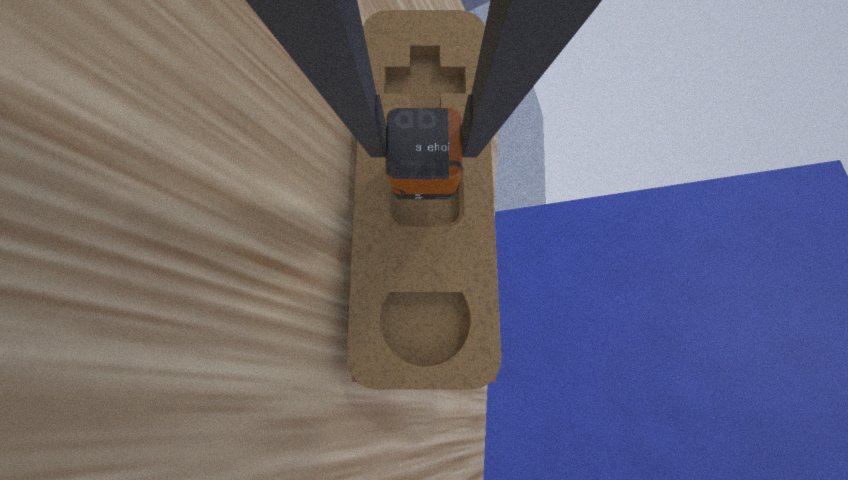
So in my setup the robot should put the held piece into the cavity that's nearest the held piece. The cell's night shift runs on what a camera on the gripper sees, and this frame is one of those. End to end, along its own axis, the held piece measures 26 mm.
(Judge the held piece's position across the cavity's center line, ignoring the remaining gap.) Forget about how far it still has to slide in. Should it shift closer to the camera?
Yes
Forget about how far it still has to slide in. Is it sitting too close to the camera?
No
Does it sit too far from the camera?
Yes.
